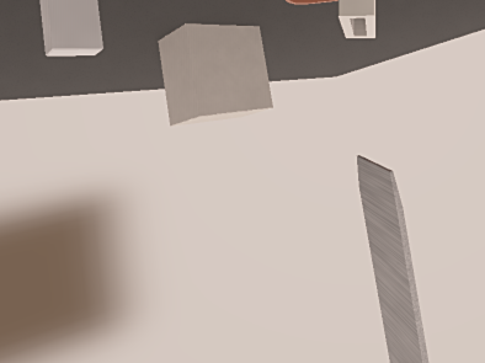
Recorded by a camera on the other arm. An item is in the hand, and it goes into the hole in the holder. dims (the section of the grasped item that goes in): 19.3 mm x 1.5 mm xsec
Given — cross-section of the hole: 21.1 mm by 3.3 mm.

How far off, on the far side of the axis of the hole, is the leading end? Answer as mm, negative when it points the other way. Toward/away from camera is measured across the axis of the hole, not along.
2
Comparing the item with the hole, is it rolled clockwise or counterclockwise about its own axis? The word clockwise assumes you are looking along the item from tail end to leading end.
clockwise
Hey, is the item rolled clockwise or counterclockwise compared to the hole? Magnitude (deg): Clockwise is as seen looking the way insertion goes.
clockwise, 26°
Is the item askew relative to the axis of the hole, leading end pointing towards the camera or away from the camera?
towards
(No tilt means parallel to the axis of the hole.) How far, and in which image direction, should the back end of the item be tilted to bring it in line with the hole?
9° to the left
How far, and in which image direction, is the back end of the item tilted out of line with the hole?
9° to the right
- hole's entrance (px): (359, 28)
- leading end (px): (373, 162)
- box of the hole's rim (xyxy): [349, 18, 367, 36]
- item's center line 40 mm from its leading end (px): (401, 325)
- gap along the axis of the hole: 31 mm
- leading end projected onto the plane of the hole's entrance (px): (372, 29)
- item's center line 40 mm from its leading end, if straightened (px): (374, 350)
